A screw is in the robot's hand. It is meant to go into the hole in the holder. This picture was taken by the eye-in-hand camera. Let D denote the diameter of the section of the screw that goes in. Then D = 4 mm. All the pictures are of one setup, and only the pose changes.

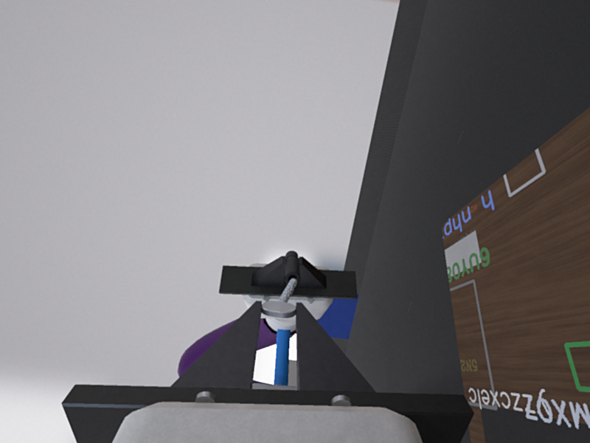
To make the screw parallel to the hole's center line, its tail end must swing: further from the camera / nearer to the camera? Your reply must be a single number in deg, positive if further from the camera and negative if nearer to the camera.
10

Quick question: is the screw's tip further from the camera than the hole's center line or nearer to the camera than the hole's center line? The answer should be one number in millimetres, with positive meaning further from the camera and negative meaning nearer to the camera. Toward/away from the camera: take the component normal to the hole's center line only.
-2

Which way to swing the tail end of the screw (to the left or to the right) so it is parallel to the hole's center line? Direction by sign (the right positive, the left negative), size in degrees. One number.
11

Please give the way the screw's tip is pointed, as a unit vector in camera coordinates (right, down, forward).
[0.17, -0.11, 0.98]

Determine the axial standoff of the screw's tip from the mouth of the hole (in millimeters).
7 mm

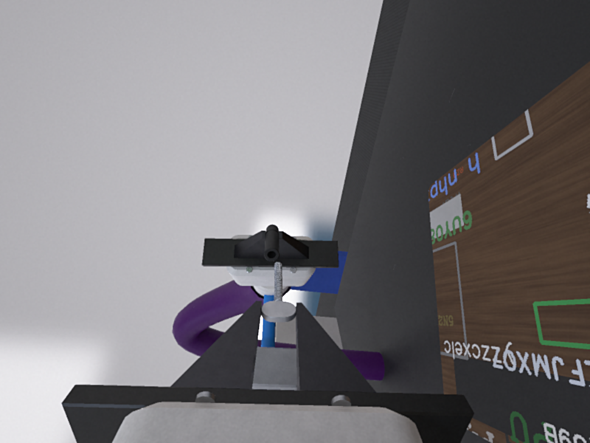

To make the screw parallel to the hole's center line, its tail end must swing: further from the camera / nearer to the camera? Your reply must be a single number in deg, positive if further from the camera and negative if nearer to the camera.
0

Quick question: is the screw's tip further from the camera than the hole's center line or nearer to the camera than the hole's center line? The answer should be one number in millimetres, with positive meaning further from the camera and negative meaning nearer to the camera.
0

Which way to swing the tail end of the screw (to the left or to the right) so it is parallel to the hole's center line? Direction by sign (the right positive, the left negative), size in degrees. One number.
0

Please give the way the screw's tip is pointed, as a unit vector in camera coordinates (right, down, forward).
[-0.06, -0.40, 0.91]

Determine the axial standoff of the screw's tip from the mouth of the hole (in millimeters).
11 mm

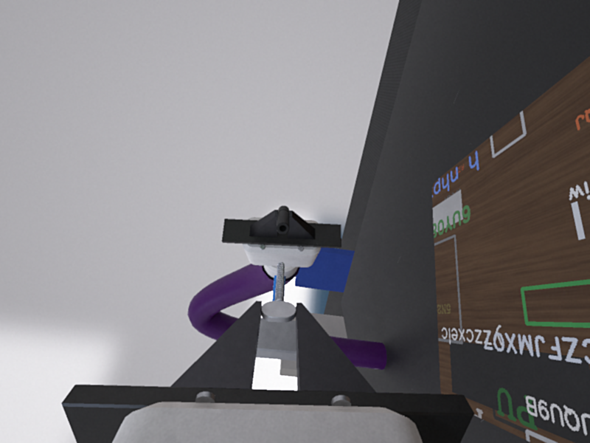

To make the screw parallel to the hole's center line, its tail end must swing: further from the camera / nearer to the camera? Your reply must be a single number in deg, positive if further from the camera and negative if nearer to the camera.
0

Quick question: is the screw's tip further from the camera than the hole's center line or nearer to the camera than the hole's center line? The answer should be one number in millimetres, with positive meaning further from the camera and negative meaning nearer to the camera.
0

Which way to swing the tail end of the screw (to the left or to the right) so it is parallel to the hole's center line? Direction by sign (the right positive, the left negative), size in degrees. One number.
0

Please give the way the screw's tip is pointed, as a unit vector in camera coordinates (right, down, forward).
[-0.02, -0.40, 0.91]

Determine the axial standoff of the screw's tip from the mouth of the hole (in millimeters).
45 mm

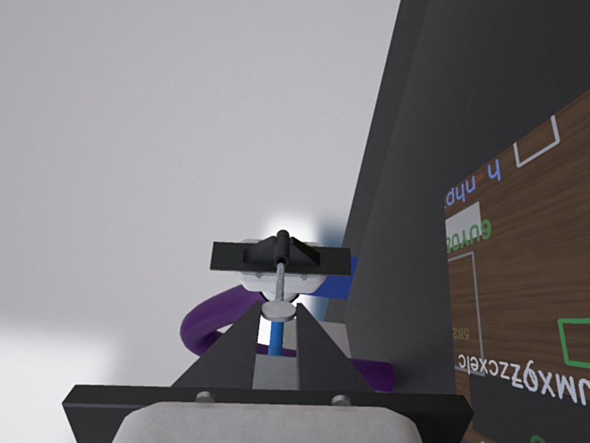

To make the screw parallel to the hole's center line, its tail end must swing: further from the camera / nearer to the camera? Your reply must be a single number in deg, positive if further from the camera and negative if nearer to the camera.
1

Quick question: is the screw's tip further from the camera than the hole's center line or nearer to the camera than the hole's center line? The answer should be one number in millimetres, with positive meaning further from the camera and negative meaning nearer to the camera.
1

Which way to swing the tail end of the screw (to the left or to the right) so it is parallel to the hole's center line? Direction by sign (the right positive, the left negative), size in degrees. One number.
0

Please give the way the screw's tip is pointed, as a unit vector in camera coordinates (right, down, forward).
[-0.02, -0.38, 0.92]

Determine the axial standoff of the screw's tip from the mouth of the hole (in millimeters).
3 mm

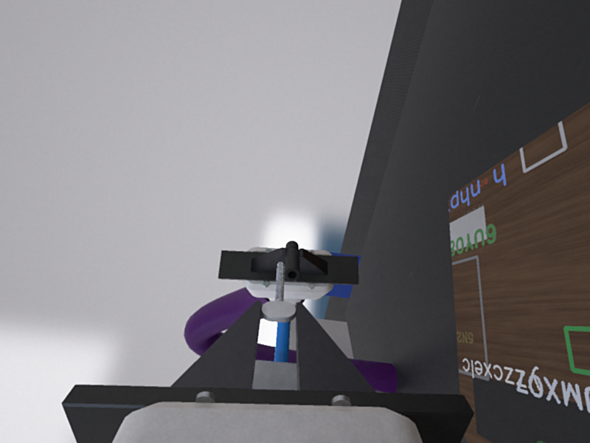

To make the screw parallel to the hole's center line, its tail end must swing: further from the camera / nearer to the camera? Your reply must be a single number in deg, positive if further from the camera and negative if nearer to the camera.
0

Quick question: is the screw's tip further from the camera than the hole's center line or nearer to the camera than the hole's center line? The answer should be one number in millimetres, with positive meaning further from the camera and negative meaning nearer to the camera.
-7

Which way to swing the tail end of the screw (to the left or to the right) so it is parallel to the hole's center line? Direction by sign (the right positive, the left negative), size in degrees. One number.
0

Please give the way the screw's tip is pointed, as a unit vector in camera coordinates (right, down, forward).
[-0.02, -0.40, 0.91]

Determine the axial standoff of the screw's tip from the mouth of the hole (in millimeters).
0 mm

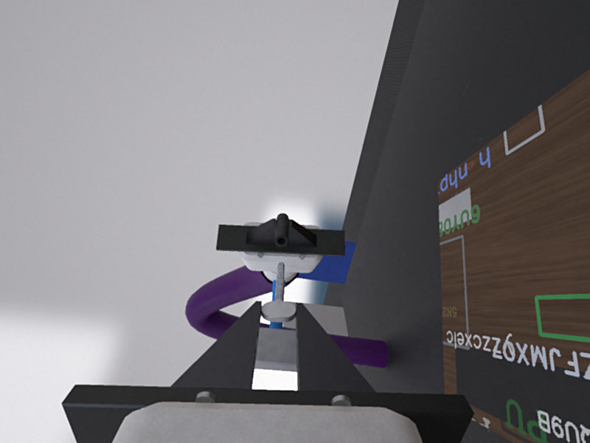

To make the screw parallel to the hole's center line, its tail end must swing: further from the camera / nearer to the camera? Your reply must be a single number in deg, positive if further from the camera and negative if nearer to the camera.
2

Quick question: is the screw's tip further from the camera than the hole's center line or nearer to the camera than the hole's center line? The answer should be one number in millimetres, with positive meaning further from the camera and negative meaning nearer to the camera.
0

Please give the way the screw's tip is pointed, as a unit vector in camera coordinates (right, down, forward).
[-0.02, -0.40, 0.91]

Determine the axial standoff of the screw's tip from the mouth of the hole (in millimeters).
25 mm

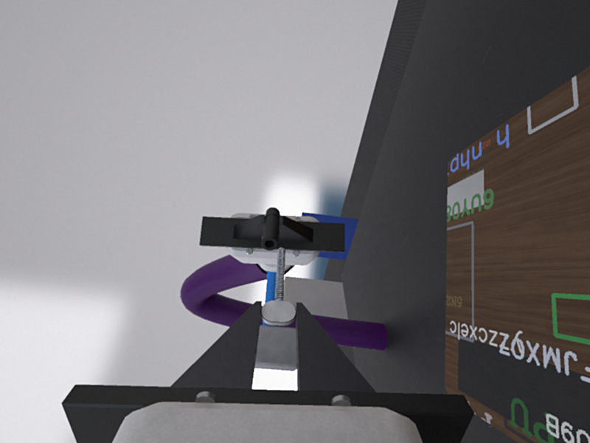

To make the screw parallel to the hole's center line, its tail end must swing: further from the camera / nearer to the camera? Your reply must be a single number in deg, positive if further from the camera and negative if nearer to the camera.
-10

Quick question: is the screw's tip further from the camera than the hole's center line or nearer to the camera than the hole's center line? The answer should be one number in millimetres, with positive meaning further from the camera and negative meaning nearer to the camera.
2

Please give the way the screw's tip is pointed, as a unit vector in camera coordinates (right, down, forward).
[0.00, -0.66, 0.75]

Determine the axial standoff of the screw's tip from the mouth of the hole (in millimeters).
2 mm

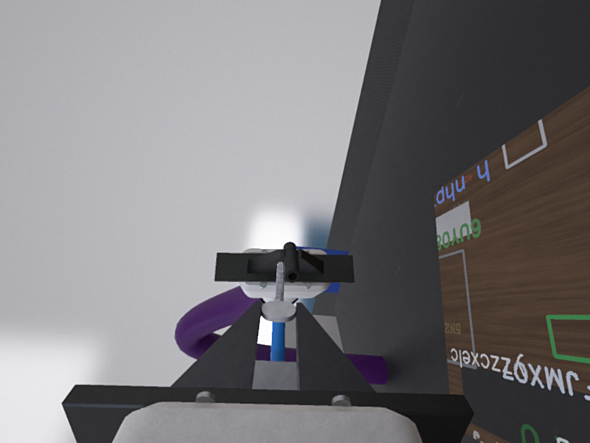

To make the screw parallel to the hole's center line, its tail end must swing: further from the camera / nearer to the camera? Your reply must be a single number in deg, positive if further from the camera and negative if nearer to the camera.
1

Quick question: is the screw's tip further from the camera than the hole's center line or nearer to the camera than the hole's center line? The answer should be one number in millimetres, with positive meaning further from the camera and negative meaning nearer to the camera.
-8

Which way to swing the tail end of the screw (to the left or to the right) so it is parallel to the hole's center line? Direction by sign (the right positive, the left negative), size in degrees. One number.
3

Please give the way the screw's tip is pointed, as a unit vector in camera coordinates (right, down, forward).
[-0.02, -0.40, 0.91]

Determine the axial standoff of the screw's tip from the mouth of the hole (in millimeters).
0 mm
